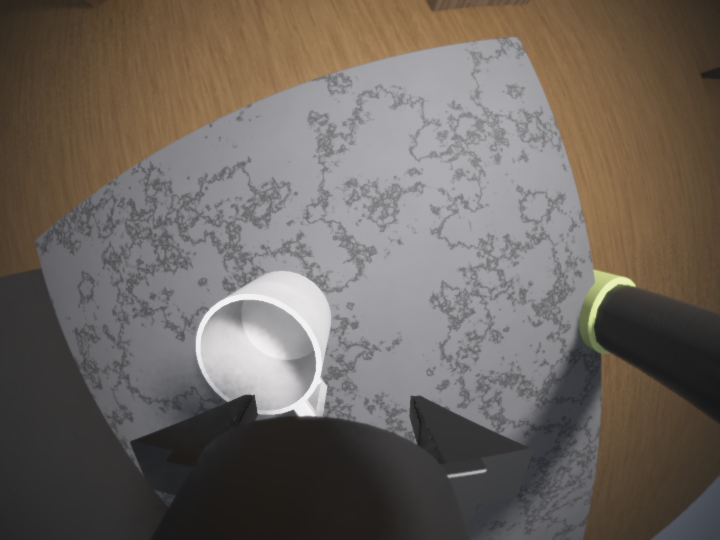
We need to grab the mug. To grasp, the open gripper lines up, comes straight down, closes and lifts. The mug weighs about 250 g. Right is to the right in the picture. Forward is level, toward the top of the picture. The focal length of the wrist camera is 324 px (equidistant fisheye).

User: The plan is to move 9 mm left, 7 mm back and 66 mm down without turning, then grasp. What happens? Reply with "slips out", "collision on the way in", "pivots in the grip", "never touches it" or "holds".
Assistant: never touches it

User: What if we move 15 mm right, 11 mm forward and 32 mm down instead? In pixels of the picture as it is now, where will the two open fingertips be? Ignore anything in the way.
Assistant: [298, 355] and [429, 353]

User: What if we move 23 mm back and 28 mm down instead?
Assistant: [274, 413] and [398, 413]

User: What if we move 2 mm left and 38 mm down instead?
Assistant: [271, 367] and [394, 368]

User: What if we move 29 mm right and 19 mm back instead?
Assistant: [324, 442] and [467, 434]
